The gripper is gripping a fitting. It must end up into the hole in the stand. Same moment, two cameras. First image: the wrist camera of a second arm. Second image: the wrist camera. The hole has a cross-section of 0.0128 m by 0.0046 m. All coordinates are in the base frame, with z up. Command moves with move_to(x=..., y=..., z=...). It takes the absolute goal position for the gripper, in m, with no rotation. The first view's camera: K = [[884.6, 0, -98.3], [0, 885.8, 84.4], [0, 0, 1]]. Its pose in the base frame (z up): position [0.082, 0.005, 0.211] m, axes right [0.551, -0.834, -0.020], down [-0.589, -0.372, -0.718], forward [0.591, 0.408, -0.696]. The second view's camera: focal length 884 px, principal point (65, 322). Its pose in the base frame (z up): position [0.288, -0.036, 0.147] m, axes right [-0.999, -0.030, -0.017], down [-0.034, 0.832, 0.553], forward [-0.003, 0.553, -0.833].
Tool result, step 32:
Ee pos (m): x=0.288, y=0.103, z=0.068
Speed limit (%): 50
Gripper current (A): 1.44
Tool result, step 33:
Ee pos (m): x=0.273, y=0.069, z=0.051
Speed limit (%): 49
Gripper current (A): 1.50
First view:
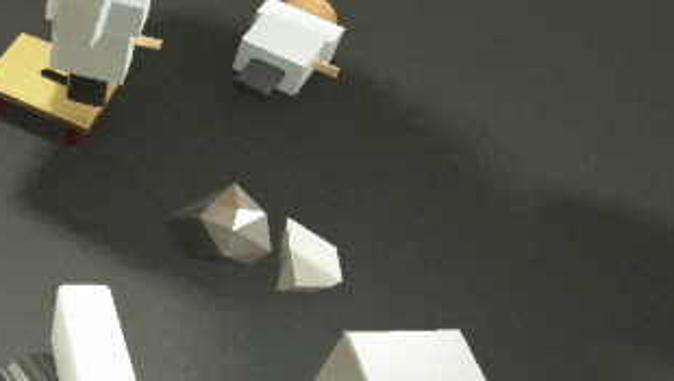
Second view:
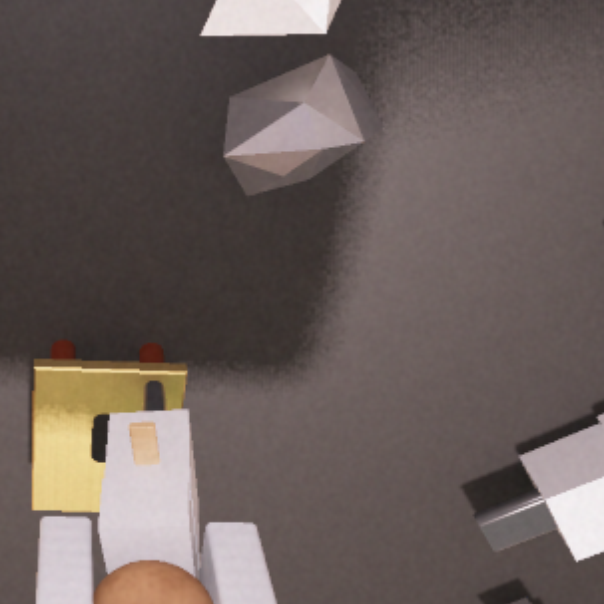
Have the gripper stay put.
move_to(x=0.273, y=0.069, z=0.051)
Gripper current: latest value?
1.50 A
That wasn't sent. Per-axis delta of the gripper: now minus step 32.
x=-0.015, y=-0.034, z=-0.017
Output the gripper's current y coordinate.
0.069 m
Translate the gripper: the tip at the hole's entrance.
move_to(x=0.282, y=0.082, z=0.046)
